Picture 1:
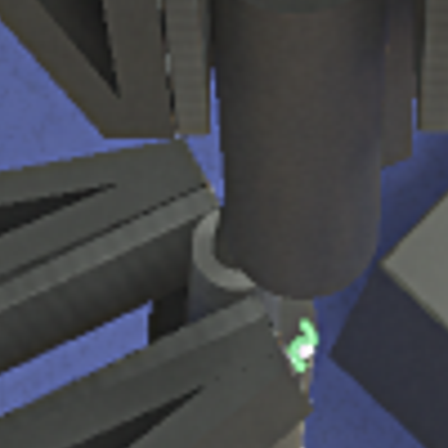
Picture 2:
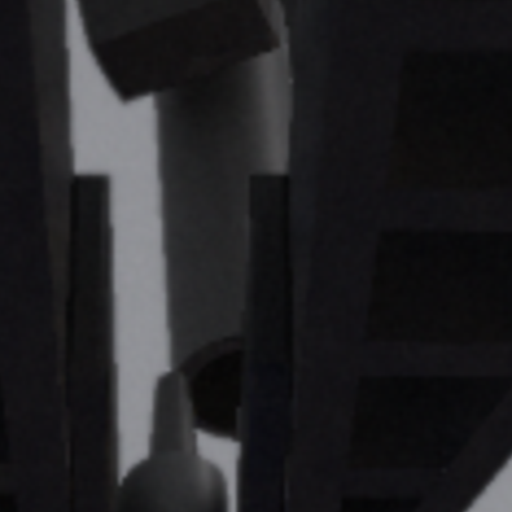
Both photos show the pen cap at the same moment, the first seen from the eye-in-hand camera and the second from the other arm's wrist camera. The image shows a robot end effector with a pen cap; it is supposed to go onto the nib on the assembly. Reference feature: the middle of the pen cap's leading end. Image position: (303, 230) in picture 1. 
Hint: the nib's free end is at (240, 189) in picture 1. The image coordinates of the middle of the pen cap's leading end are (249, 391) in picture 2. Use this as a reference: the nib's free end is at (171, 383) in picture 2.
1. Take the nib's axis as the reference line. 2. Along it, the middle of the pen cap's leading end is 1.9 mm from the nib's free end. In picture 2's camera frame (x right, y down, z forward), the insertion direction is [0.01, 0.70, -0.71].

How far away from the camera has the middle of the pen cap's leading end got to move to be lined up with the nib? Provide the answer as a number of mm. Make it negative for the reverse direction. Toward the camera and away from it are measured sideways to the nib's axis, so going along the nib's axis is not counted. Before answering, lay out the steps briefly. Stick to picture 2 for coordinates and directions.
Picture 2: leading end at (249, 391), nib at (171, 383)
Picture 1: leading end at (303, 230), nib at (240, 189)
Let g be the gap along the axis, d the offset away from picture 2's camera, and s the offset to the right in picture 2
s ≈ 5.7 mm
In picture 2 it looks -0.7 mm out along the axis: 0.69 g - 0.73 d + 0.02 s = -0.7
In picture 1 it looks 5.0 mm across the axis (right is positive): 0.92 d + 0.4 s = 5.0
Solving: g = 1.9 mm, d = 3.0 mm
=> -3.0
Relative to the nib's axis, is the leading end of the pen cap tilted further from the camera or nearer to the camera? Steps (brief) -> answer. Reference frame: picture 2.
Leading end at (249, 391)
30 mm back along its center line: (226, 128)
If it were straight, that would be at (235, 142)
The difference has a component of 15.0 px nearer to the camera
At about 9.62 px/mm, that's 15.0 / 9.62 = 1.6 mm
Its rear end leans asin(1.6 / 30) = 3° that way, so its leading end points further from the camera
=> Further
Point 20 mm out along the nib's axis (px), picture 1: (248, 67)
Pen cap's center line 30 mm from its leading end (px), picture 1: (299, 39)
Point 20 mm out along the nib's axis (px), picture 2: (167, 209)
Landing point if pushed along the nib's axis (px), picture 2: (250, 409)
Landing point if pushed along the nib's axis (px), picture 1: (302, 241)
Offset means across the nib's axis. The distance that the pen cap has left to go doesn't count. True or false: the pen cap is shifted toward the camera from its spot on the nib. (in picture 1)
True
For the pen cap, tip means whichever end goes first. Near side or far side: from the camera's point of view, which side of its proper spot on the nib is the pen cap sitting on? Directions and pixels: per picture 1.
Near side
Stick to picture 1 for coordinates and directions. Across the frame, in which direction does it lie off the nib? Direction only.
right
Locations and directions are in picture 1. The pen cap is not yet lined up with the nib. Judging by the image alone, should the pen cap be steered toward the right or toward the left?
Toward the left
